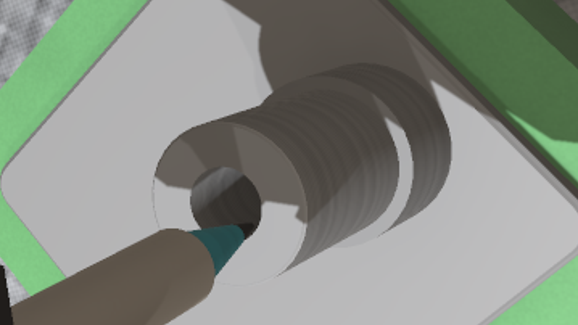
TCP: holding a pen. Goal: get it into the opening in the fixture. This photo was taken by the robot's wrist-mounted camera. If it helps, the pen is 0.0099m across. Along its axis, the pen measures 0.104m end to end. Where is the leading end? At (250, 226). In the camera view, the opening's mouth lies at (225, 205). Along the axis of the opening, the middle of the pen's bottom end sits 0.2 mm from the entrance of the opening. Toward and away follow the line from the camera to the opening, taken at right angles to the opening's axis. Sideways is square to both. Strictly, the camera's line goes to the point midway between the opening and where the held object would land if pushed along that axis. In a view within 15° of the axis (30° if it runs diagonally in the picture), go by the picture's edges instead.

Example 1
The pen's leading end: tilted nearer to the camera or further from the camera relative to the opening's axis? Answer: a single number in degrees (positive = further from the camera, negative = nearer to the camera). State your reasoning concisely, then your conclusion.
If it were straight, the pen would be seen about 29° from end-on
It's seen about 28° from end-on
Its rear end leans 29 - 28 = 1° nearer to the camera, so its leading end points further from the camera
Answer: 1

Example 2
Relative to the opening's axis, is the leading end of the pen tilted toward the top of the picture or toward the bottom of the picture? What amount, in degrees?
2 deg up

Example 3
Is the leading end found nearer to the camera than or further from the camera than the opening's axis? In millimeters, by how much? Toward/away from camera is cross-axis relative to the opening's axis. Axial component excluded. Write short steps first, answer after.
Leading end at (250, 226), opening at (225, 205)
Gap along the axis ≈ 0.2 mm
Pushed straight in, it lands at (251, 225)
Its miss has a component of 14.0 px nearer to the camera
Scale that way ≈ 6.58 px/mm
Offset = 14.0 / 6.58 = 2.1 mm
Answer: 2.1 mm nearer
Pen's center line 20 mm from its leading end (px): (183, 264)
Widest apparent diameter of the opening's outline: 79 px
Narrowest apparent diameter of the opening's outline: 68 px
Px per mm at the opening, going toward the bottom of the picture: 7.5
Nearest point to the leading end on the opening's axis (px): (224, 205)
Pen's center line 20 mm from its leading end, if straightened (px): (178, 259)
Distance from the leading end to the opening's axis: 4.4 mm
